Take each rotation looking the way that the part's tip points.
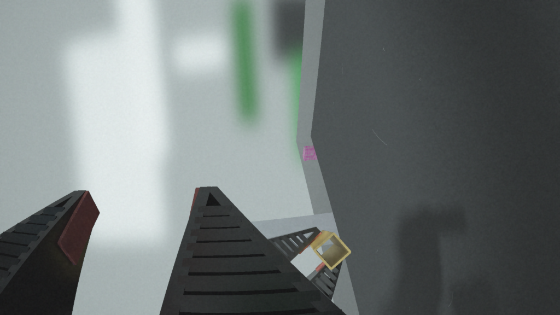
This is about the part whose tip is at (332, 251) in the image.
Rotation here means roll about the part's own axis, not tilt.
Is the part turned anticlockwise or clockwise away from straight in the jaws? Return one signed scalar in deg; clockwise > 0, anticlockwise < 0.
-3.1
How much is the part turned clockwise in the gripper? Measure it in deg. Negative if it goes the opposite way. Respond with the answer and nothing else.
-3.1
